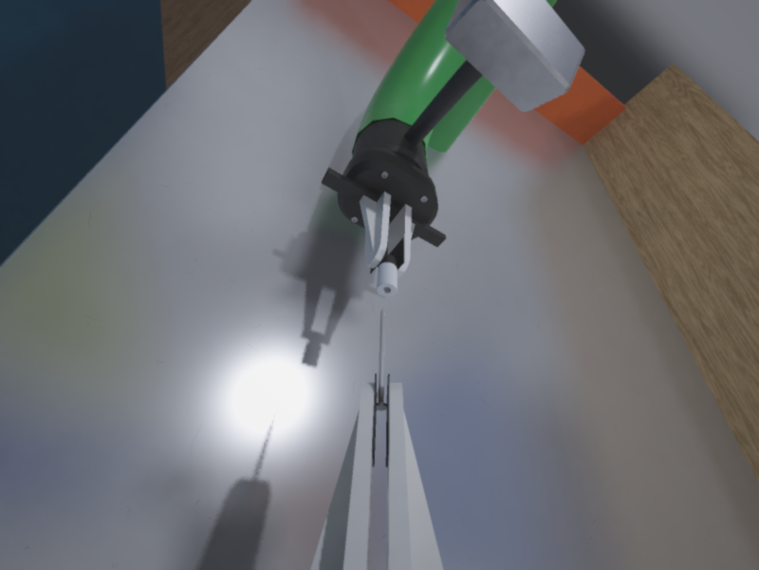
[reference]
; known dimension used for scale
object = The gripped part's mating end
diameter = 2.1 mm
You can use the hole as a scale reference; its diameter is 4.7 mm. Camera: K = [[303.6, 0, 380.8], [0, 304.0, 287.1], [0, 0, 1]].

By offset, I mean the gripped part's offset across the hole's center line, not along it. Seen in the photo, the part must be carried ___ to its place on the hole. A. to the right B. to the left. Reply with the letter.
A
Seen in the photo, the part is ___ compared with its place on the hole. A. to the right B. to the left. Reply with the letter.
B
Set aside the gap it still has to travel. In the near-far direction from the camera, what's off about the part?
It's too near the camera.
